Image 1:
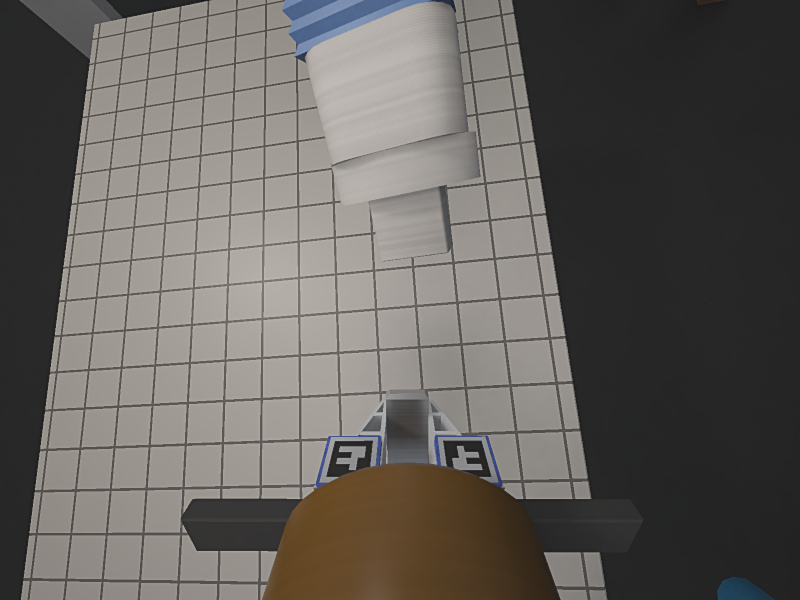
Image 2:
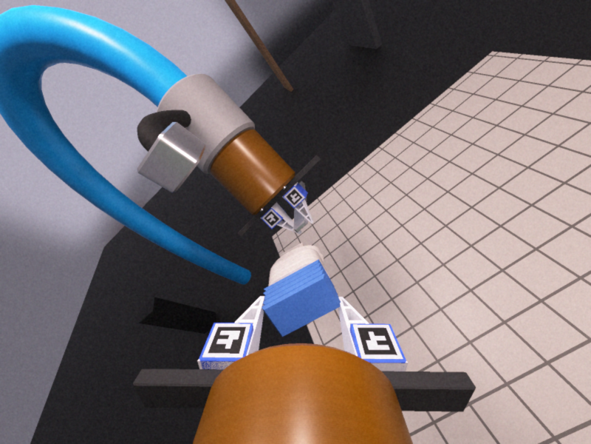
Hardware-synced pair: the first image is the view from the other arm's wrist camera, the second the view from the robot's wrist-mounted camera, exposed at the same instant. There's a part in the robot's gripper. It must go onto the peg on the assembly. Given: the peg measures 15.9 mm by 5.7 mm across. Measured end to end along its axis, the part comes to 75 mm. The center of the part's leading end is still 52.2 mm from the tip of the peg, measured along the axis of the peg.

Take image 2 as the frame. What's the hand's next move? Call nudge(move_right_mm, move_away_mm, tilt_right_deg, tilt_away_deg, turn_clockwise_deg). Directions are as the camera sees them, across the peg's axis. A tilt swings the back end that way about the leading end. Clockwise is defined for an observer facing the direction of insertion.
nudge(6.2, 1.1, -4, 11, -16)
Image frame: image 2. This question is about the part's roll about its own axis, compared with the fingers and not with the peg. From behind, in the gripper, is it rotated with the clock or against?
against
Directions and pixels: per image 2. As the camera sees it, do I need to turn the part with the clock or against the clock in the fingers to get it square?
with
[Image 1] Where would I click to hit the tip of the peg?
(407, 391)
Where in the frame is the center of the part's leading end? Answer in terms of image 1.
(417, 253)
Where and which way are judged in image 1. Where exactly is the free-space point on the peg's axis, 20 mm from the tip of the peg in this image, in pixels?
(406, 342)
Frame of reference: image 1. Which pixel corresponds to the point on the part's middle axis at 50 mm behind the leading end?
(383, 64)
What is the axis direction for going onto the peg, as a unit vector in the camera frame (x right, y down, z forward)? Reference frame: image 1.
[0.01, 0.96, 0.27]
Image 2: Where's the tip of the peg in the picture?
(300, 227)
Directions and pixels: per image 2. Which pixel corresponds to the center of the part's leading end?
(294, 253)
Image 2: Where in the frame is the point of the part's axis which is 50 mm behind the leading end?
(298, 284)
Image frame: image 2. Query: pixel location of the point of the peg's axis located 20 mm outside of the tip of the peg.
(301, 236)
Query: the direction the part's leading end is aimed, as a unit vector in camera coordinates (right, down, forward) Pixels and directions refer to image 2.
[-0.06, -0.24, 0.97]
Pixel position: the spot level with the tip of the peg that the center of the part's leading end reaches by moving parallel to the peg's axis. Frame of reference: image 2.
(294, 226)
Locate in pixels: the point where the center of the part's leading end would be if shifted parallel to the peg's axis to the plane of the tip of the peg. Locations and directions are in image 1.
(417, 399)
